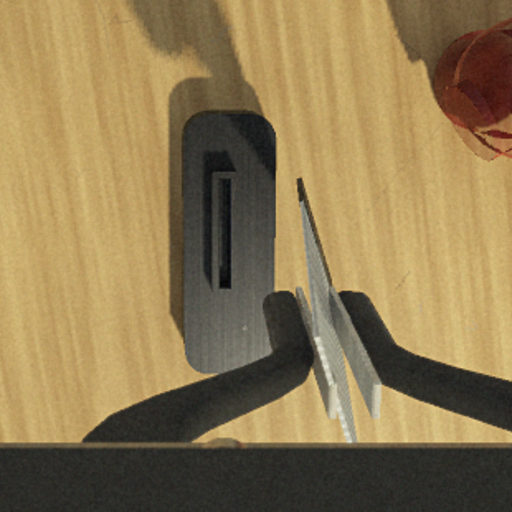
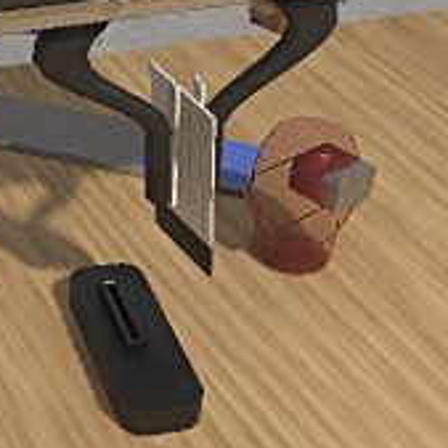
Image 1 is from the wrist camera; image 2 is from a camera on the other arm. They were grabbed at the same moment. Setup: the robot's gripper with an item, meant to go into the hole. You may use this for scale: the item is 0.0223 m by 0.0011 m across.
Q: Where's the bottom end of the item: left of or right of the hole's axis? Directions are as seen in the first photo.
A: right

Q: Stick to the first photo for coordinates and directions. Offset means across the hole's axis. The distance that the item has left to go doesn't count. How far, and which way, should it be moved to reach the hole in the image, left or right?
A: 15.7 mm left

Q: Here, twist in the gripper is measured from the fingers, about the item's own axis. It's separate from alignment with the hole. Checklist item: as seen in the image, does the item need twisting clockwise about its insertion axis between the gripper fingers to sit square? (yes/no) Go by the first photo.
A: Yes

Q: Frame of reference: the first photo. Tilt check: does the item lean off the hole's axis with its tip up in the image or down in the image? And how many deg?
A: up, 11 deg

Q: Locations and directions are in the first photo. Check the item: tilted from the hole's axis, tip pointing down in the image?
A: no

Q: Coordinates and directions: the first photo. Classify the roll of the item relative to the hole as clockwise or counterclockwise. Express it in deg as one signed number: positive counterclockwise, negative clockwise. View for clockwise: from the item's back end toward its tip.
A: 18

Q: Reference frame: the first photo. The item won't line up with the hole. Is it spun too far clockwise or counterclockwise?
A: It's spun 18° too far counterclockwise.

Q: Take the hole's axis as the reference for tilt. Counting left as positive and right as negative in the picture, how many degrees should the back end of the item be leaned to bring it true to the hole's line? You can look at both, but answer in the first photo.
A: -10°

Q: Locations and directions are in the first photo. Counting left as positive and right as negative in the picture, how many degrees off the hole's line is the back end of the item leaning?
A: 10°

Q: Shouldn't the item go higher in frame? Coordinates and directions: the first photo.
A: No

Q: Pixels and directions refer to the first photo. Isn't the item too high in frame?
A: Yes
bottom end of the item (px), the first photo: (314, 229)
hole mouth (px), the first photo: (225, 234)
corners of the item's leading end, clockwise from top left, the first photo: (296, 178), (301, 177), (331, 278), (326, 279)
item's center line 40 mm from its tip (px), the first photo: (334, 370)
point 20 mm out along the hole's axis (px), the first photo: (238, 267)
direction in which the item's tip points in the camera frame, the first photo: [0.10, -0.31, 0.95]
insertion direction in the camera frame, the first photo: [-0.08, -0.12, 0.99]
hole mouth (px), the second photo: (123, 308)
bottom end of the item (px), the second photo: (183, 248)
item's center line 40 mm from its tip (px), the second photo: (182, 118)
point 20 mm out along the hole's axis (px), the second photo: (128, 239)
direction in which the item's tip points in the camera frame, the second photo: [0.05, 0.56, 0.83]
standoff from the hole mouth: 12.6 mm
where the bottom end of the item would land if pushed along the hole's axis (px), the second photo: (178, 291)
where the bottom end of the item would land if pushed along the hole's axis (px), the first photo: (299, 212)

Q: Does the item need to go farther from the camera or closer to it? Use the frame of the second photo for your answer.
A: Closer to the camera, by 9.6 mm.

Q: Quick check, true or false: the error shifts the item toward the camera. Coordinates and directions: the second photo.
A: False
